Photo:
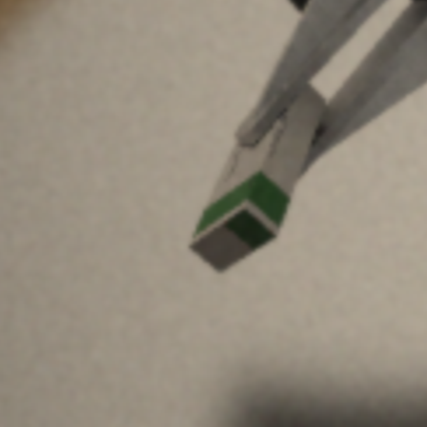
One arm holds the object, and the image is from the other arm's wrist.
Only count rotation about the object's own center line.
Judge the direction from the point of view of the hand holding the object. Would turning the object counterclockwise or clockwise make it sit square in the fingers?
counterclockwise
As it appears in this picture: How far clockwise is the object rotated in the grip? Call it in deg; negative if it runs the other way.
-4.8
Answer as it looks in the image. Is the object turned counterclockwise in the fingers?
yes
